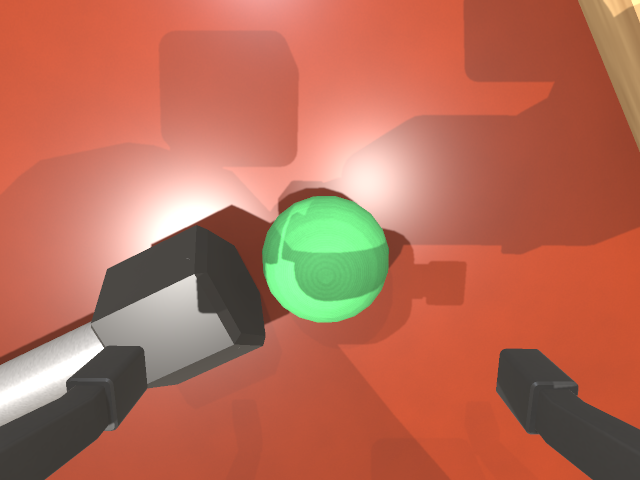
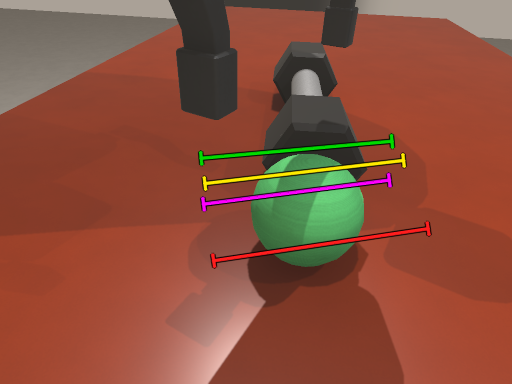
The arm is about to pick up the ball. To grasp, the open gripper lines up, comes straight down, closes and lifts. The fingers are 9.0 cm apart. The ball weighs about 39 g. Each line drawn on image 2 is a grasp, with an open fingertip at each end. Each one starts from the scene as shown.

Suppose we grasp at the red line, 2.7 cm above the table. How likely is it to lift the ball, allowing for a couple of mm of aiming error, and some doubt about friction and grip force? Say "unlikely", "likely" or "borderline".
unlikely

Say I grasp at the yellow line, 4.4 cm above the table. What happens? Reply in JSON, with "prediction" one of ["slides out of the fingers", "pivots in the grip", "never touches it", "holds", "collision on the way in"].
{"prediction": "slides out of the fingers"}

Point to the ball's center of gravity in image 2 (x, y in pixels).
(306, 209)

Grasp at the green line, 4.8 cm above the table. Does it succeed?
No.
